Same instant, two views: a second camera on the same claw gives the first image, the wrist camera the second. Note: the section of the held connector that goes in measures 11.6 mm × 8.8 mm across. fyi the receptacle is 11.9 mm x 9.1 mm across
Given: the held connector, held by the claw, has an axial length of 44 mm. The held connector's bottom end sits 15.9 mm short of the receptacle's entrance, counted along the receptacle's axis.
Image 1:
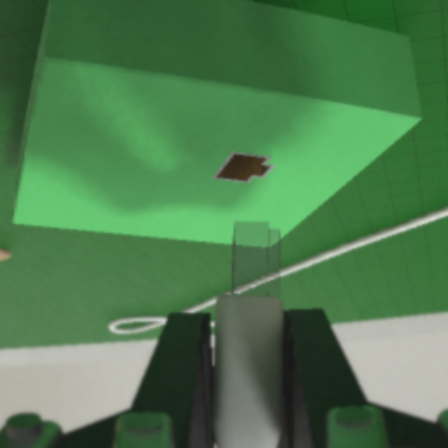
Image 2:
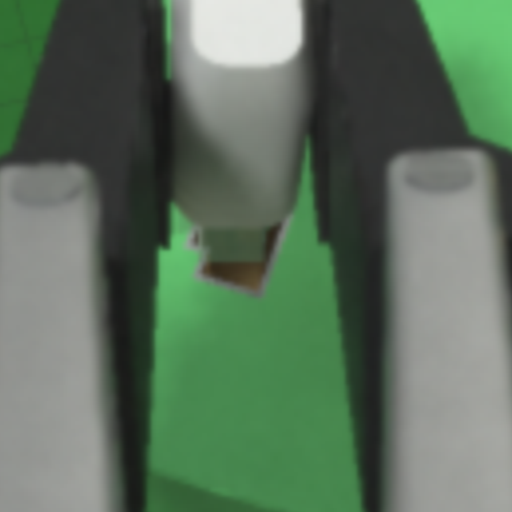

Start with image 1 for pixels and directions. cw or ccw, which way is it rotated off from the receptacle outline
ccw

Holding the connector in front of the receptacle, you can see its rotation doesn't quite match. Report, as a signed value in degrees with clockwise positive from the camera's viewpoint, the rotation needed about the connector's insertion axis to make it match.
+21 degrees

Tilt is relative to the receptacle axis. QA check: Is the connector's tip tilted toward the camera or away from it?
The tip is tilted 2° away from the camera.

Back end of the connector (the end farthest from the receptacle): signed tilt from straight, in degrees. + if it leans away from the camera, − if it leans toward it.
-2°

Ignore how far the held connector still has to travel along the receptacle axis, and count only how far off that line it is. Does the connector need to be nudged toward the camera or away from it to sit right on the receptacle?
Away from it

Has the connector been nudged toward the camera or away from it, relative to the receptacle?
Toward it

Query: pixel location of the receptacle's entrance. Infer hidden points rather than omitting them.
[241, 167]

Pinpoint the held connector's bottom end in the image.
[251, 232]

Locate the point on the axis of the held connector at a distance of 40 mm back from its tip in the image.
[246, 440]

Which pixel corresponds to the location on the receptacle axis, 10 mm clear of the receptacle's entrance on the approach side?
[242, 212]

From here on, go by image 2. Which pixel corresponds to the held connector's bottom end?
[229, 211]

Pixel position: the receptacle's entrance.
[245, 238]

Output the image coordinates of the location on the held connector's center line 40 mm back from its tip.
[244, 21]

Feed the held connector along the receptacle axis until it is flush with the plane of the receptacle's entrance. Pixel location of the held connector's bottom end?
[232, 272]

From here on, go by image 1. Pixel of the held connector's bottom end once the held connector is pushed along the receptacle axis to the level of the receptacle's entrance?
[249, 158]
